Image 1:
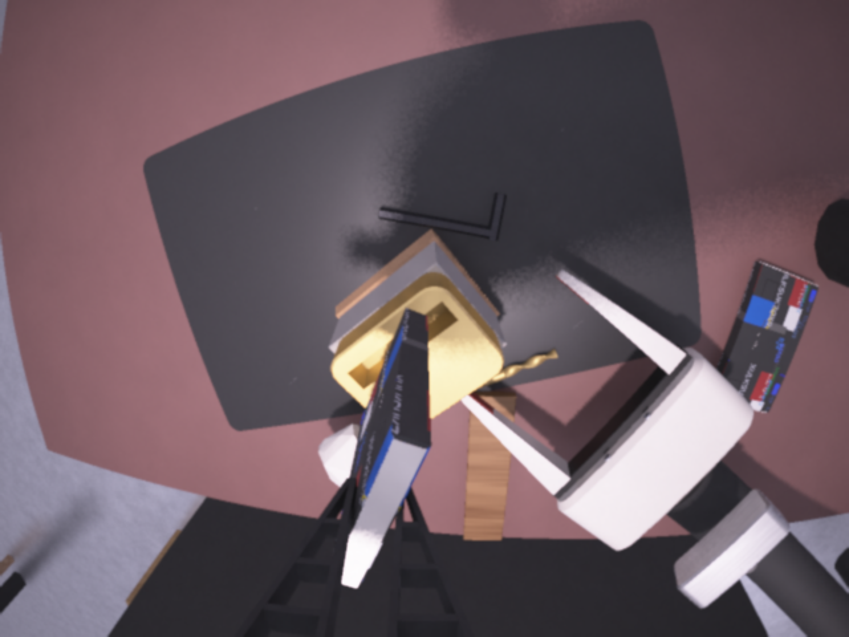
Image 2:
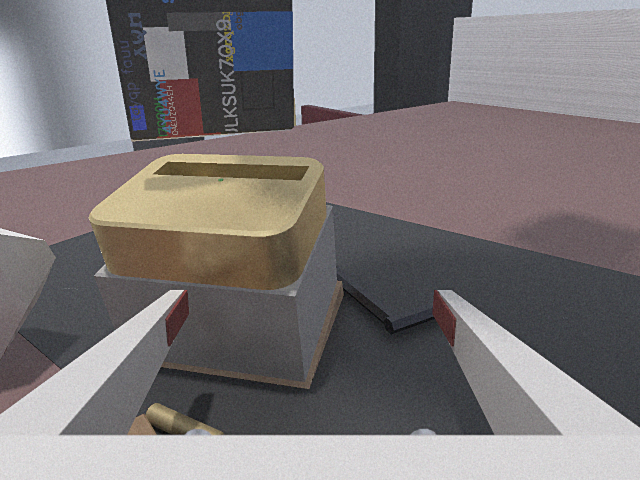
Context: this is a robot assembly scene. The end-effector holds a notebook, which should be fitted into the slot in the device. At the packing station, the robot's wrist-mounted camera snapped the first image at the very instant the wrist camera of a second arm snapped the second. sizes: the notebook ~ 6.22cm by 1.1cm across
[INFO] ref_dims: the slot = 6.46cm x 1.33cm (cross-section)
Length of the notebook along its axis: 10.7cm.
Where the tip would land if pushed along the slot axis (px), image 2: [221, 169]
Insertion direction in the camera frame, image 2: [0.07, 0.85, 0.53]
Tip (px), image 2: [214, 132]
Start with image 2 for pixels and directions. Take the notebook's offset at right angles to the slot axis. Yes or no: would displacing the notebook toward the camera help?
Yes
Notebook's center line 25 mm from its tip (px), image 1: [390, 391]
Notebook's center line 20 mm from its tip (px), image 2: [209, 80]
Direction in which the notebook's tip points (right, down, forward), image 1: [0.00, -0.32, 0.95]
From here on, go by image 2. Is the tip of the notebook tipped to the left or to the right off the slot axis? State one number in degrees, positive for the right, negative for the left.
-5
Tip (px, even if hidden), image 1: [393, 367]
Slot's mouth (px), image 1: [400, 347]
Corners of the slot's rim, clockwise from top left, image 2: [152, 174], [167, 161], [309, 166], [301, 180]
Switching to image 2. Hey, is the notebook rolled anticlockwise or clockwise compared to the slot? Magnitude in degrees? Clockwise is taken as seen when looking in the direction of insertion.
29 degrees anticlockwise
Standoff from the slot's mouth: 16 mm
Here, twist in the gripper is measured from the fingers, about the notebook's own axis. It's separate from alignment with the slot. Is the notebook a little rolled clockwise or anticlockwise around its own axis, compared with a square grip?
Clockwise
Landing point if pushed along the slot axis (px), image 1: [395, 351]
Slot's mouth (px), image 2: [229, 170]
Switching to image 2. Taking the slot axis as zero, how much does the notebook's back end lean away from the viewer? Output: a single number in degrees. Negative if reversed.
3
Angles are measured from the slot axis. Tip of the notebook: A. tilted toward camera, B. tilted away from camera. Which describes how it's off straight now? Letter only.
A
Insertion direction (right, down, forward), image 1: [-0.01, -0.42, 0.91]
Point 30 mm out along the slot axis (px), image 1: [398, 378]
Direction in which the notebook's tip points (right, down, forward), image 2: [0.00, 0.88, 0.47]
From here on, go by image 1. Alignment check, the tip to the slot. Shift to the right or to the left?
Right
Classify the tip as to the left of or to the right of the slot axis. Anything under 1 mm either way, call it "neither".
Left
